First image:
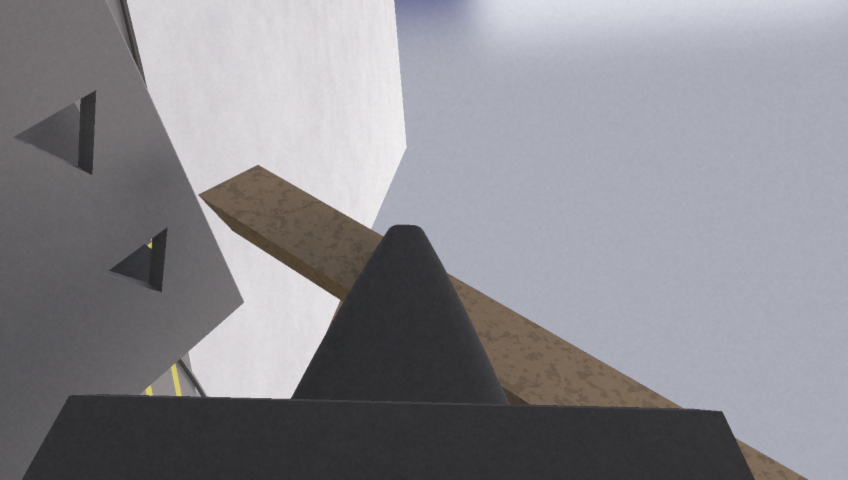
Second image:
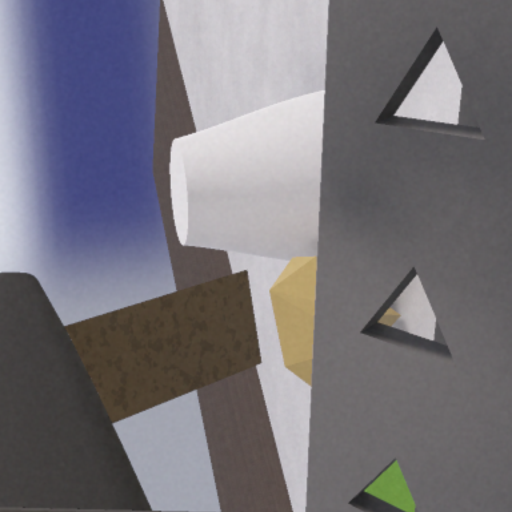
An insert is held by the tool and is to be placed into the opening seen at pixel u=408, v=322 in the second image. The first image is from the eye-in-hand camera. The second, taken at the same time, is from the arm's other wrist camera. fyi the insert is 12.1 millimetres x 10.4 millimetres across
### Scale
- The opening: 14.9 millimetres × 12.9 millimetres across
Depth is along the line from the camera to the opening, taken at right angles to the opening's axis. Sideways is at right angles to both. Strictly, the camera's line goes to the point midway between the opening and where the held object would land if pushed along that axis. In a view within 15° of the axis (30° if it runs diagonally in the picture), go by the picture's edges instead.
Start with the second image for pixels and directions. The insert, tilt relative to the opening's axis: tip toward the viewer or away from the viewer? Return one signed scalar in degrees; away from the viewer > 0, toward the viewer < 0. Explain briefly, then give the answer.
Tip at [233, 316]
20 mm back along its center line: [116, 357]
If it were straight, that would be at [118, 374]
The difference has a component of 6.0 px toward the viewer
At about 4.94 px/mm, that's 6.0 / 4.94 = 1.2 mm
Its back end leans asin(1.2 / 20) = 3° that way, so its tip points away from the viewer
=> 3
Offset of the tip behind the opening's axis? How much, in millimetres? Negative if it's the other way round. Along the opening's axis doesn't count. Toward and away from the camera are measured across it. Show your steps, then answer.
The second image: tip at [233, 316], opening at [408, 322]
The first image: tip at [230, 197], opening at [68, 134]
Let g be the gap along the axis, d the offset away from the second image's camera, and s the offset downward in the second image
s ≈ -11.9 mm
In the second image it looks 16.8 mm out along the axis: 0.63 g + 0.78 d + 0.06 s = 16.8
In the first image it looks -4.3 mm across the axis (down is positive): -0.97 d + 0.26 s = -4.3
Solving: g = 26.3 mm, d = 1.2 mm
=> 1.2
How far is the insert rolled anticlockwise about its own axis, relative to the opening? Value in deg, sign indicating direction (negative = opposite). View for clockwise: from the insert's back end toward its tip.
-13
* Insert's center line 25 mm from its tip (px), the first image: [349, 270]
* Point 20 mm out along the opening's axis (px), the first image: [140, 176]
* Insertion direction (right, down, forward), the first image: [-0.79, -0.39, 0.48]
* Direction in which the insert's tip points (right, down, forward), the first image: [-0.80, -0.45, 0.39]
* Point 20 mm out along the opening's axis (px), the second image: [320, 375]
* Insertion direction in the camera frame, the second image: [0.79, -0.33, 0.53]
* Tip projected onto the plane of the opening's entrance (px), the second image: [355, 254]
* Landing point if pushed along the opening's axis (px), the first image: [134, 144]
